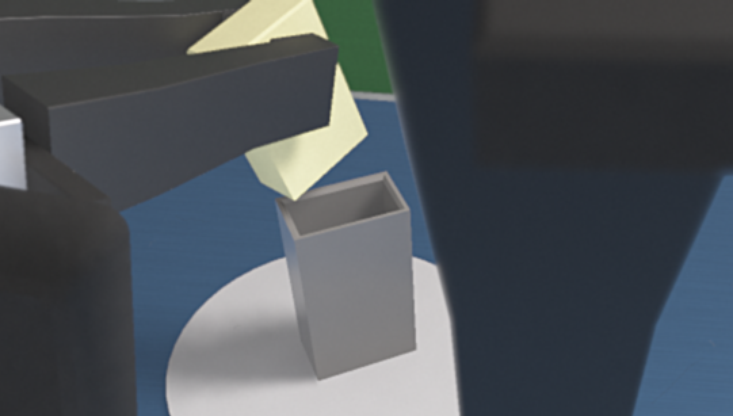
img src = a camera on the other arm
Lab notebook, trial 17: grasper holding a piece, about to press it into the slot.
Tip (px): (315, 159)
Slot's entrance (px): (342, 204)
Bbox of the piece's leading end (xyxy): [265, 122, 365, 199]
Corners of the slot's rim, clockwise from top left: (284, 201), (382, 177), (400, 207), (299, 233)
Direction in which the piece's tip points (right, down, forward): [0.18, 0.59, 0.79]
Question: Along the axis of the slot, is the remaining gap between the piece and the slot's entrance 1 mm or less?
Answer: No
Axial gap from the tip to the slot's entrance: 15.0 mm
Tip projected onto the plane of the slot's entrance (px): (320, 198)
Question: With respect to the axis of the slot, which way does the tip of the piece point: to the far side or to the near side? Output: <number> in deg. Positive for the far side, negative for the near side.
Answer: 3.4
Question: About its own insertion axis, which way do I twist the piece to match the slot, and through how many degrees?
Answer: Clockwise, through 24.8 degrees.
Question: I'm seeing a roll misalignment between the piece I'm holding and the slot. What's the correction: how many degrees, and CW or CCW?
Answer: 24.8° CW
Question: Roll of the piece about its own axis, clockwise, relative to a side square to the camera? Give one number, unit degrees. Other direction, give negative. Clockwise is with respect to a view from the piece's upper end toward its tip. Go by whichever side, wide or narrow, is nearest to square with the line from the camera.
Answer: -26.1
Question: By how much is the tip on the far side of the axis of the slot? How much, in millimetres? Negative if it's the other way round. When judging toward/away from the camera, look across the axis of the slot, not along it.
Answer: 3.9
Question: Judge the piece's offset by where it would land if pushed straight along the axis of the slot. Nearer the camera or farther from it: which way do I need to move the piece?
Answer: Nearer the camera.
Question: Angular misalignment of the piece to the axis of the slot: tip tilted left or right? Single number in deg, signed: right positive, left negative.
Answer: 14.5
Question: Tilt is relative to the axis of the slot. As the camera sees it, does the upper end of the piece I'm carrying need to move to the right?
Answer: Yes
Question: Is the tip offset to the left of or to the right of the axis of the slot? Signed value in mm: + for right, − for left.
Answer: -6.4
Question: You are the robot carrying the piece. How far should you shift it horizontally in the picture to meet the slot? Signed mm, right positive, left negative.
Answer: +6.4 mm
